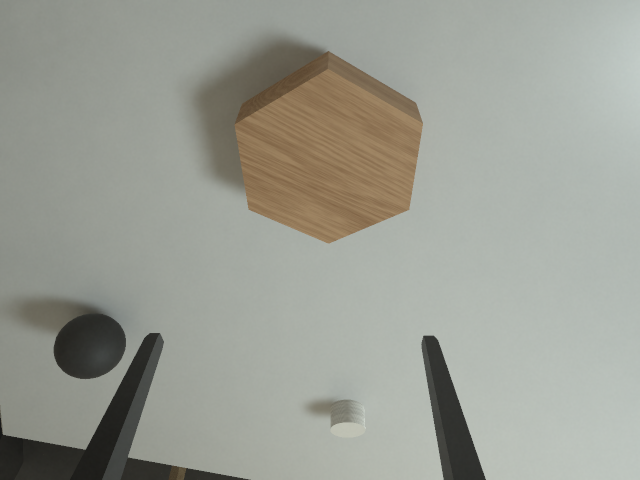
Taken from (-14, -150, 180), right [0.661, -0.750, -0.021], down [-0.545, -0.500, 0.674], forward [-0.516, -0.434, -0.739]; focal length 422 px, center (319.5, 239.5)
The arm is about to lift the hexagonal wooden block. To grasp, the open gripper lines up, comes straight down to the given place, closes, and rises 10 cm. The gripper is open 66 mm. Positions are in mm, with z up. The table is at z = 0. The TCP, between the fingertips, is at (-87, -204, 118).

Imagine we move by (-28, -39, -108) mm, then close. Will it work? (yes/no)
no

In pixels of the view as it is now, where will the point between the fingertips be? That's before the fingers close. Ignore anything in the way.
(330, 214)

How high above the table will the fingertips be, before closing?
10 mm

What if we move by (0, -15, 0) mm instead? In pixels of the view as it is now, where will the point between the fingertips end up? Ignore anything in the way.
(333, 360)

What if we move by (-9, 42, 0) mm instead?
(118, 280)

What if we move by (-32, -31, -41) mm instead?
(308, 316)

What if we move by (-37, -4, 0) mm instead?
(223, 394)
